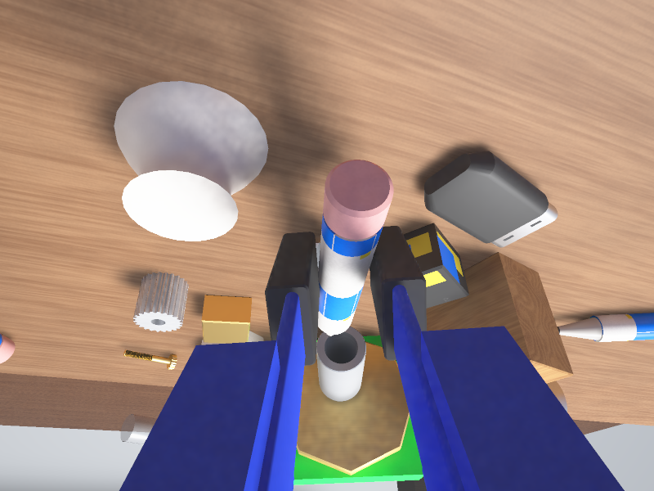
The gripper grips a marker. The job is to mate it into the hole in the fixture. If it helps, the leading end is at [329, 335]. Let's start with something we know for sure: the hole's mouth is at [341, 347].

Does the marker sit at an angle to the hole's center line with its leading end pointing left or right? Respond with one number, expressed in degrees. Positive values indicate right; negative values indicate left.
-4
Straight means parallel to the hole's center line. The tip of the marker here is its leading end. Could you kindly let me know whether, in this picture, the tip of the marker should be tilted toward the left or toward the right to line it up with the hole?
The tip should be tilted toward the right.
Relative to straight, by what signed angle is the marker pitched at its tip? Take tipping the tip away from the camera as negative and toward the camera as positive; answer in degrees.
-8°
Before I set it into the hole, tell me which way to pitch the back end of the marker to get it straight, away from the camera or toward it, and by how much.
Away from the camera by 8°
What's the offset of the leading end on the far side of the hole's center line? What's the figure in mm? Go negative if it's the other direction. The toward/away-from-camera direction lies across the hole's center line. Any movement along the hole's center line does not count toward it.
1
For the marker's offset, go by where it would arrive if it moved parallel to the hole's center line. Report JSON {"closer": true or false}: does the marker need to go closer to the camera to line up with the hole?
{"closer": true}
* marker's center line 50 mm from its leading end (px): [337, 297]
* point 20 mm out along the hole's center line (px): [341, 329]
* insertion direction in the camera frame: [0.01, 0.57, 0.82]
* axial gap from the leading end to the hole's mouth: 12 mm
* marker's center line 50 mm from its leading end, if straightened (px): [328, 279]
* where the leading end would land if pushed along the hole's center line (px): [329, 345]
